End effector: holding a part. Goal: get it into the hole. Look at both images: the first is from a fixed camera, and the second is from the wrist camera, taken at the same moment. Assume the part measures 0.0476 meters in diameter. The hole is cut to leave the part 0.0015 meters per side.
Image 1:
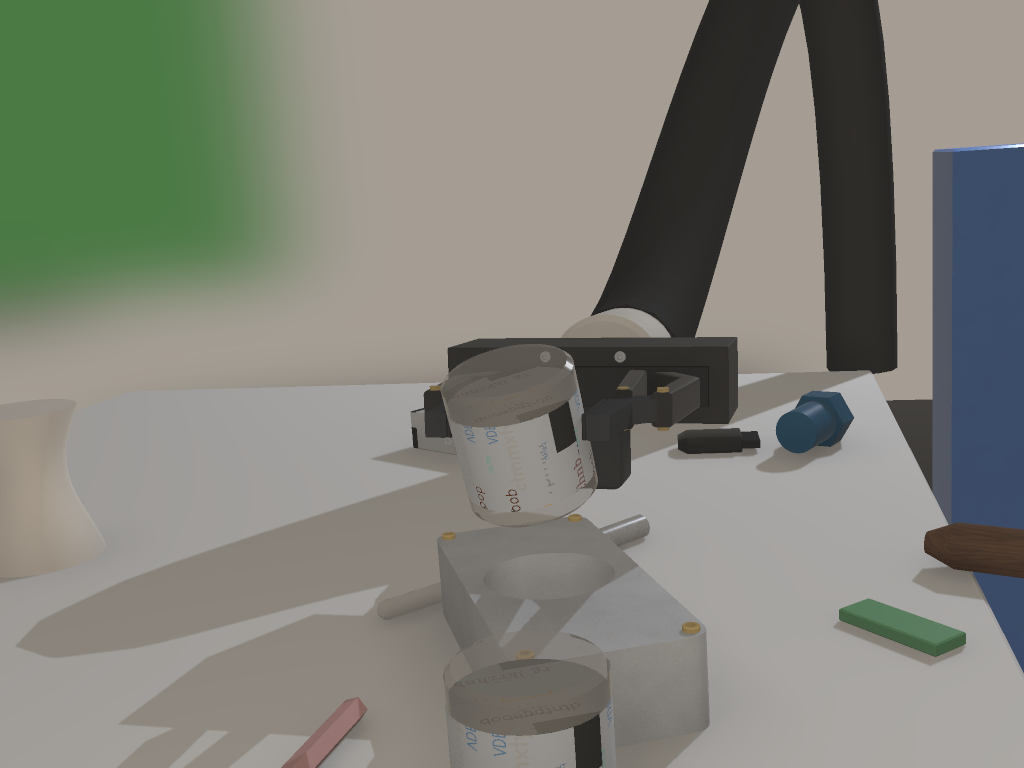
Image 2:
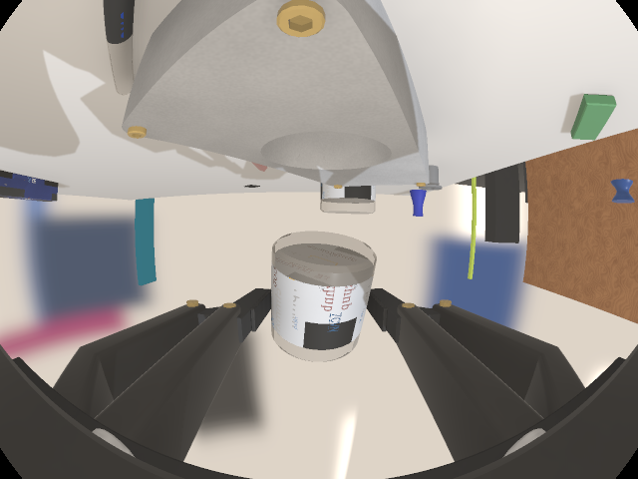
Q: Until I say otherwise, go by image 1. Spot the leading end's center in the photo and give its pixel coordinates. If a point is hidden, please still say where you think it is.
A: (534, 495)
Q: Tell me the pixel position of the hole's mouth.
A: (548, 574)
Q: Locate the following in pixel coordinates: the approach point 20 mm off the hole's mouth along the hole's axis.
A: (545, 525)
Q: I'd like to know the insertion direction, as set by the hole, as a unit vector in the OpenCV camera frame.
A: [0.07, 0.98, 0.19]
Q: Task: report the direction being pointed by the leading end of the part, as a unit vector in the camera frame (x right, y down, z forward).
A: [0.21, 0.90, 0.39]
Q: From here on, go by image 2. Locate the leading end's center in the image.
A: (325, 245)
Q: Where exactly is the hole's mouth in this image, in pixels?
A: (326, 155)
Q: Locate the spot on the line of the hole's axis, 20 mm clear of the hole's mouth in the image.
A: (325, 205)
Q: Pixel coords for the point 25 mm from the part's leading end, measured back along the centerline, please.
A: (319, 293)
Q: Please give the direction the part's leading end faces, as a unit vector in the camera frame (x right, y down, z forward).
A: [0.10, -0.94, -0.31]
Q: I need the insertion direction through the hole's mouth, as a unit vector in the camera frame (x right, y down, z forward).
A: [0.02, -1.00, -0.07]
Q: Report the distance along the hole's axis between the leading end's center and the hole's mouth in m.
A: 0.037 m
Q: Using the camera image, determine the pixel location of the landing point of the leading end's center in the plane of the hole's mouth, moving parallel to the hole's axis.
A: (327, 164)
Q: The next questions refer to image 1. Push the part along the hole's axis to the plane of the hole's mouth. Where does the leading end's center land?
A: (541, 589)
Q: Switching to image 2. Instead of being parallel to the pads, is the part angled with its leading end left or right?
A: right
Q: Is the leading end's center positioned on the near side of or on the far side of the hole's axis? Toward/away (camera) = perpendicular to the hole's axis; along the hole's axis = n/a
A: far side
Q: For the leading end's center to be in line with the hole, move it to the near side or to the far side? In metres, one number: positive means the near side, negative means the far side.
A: 0.015
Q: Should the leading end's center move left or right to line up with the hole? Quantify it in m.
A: 0.000 m
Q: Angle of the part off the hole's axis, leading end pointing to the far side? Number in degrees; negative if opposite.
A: -14
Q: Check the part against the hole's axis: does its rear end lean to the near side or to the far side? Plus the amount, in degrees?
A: far side, 14 degrees
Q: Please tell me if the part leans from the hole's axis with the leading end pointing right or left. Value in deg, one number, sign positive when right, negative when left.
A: 5
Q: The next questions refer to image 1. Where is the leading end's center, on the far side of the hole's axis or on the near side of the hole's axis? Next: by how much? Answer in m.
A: near side, 0.015 m
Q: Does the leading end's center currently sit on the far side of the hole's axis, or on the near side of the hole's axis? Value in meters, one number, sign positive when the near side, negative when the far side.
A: 0.015
